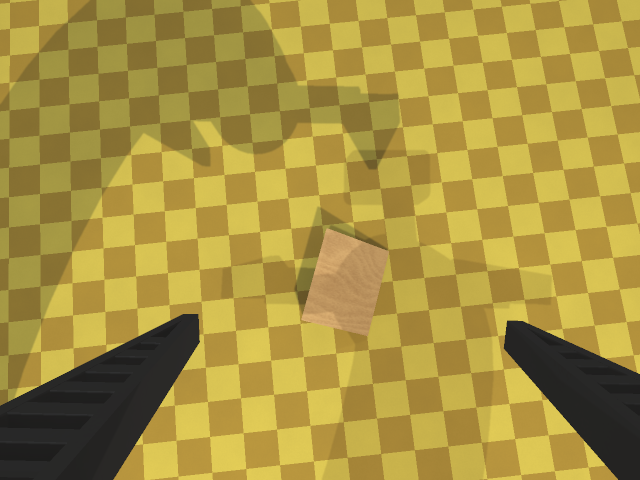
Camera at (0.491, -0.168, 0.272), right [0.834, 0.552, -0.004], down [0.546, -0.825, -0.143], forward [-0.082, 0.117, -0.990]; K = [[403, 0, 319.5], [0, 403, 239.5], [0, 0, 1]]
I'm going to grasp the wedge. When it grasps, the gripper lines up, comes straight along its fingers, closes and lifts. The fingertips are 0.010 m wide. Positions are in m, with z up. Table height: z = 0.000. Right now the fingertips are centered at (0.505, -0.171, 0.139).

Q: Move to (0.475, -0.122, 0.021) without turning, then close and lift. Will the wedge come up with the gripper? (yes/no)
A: no

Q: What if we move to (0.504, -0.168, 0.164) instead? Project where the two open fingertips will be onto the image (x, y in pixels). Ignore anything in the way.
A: (173, 322) and (549, 330)

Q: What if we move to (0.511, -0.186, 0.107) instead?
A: (213, 361) and (463, 366)

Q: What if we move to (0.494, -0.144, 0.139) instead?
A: (218, 240) and (515, 245)
